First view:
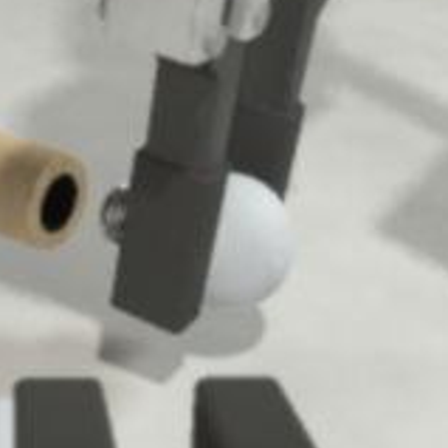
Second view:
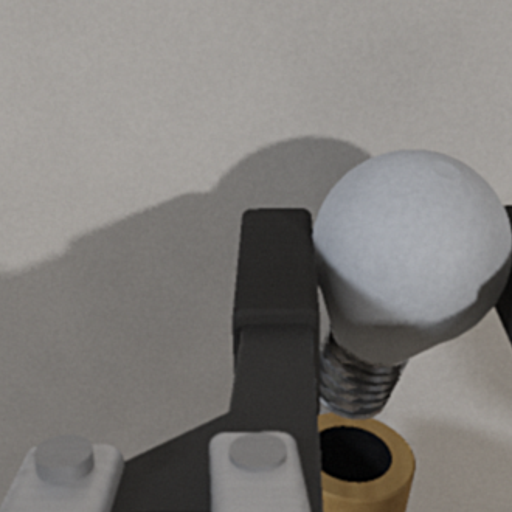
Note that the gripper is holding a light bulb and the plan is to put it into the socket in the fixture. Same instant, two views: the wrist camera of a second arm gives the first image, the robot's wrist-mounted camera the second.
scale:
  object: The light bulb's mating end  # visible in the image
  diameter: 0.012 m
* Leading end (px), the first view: (119, 213)
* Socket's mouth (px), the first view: (59, 203)
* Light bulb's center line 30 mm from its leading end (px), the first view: (240, 246)
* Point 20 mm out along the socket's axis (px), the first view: (143, 233)
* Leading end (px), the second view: (347, 389)
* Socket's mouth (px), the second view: (350, 453)
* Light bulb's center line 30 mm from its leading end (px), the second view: (419, 228)
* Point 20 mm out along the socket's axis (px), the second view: (369, 345)
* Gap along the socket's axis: 12.8 mm
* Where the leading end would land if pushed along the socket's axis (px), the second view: (336, 457)
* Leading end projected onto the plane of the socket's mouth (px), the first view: (66, 194)
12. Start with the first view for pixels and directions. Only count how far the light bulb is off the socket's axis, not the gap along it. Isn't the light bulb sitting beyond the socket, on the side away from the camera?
Yes
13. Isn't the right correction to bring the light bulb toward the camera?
Yes
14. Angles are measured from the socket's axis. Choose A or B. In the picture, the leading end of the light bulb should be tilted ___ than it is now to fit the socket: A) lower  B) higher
B
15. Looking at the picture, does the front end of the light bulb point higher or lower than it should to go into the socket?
lower
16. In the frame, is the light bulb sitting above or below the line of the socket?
Above
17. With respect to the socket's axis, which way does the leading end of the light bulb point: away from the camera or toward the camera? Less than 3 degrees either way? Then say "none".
Away
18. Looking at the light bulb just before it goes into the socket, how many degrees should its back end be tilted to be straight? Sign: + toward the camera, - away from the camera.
-12.4°
